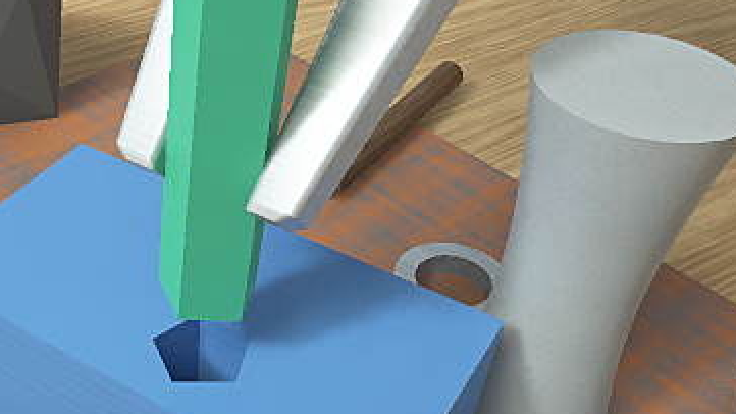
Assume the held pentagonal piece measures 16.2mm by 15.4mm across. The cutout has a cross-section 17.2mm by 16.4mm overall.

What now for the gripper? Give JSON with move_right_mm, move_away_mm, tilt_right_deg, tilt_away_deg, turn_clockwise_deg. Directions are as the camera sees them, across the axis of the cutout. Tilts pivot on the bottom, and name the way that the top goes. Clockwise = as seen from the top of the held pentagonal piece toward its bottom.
{"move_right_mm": -0.6, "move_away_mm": -1.1, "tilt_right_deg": -3, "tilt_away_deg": 2, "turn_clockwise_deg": 0}
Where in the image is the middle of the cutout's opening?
[202, 349]
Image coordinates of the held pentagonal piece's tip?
[207, 294]
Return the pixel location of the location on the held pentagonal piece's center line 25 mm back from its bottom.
[220, 174]
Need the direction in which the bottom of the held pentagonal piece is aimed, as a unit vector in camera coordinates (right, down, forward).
[-0.04, 0.74, 0.67]
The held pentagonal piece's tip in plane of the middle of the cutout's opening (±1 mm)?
no
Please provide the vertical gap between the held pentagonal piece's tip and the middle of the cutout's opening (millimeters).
12.2
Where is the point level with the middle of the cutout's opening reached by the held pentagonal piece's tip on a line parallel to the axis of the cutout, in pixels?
[205, 345]
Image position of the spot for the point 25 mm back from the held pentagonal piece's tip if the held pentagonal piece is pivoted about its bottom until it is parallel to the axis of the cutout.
[212, 171]
